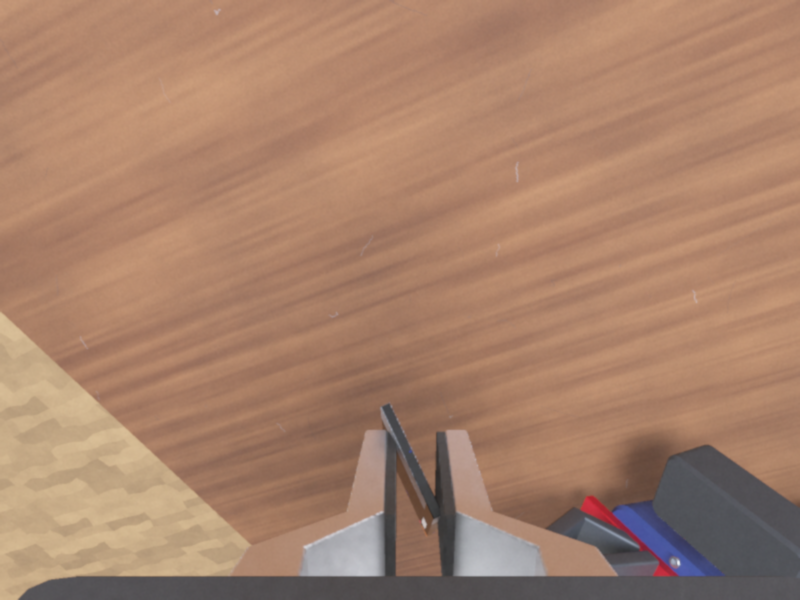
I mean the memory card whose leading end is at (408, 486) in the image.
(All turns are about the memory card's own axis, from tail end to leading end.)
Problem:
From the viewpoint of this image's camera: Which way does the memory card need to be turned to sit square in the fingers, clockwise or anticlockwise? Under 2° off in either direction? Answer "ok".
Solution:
Clockwise
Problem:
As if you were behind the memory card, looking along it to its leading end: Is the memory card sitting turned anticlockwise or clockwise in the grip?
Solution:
Anticlockwise
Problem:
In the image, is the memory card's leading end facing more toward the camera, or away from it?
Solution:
Away
